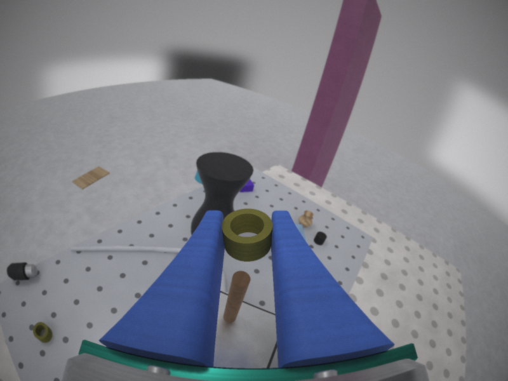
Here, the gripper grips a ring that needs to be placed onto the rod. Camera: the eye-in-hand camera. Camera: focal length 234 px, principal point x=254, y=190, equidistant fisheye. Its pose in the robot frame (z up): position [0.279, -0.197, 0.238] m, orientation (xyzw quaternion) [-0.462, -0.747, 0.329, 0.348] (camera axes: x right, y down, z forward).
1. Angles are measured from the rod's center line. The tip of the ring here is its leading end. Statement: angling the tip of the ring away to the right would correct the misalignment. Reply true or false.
false

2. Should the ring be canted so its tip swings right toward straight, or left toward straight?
Left

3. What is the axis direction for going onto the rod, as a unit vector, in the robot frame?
[-0.09, 0.00, -1.00]

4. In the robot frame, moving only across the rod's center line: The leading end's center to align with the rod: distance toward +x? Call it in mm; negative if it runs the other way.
-3.6

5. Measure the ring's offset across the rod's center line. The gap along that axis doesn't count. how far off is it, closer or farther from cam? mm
closer, 3.4 mm

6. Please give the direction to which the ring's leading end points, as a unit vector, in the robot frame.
[-0.10, 0.20, -0.97]

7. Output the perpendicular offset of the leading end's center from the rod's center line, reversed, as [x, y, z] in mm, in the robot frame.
[-3.6, 1.1, 0.3]
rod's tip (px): x=241, y=278
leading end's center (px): x=247, y=243
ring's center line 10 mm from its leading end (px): x=247, y=226
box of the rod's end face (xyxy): [232, 270, 250, 286]
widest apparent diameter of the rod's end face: 18 px
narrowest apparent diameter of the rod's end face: 15 px
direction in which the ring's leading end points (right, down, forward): [0.01, 0.82, 0.58]
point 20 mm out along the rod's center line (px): x=247, y=258
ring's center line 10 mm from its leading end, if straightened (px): x=252, y=227
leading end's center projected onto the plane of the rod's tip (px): x=236, y=282
